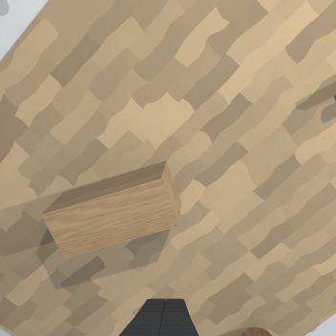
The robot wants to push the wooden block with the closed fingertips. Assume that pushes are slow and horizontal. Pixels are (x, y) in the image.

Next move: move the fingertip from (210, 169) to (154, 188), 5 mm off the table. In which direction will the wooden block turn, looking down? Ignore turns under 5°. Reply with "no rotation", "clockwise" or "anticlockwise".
no rotation
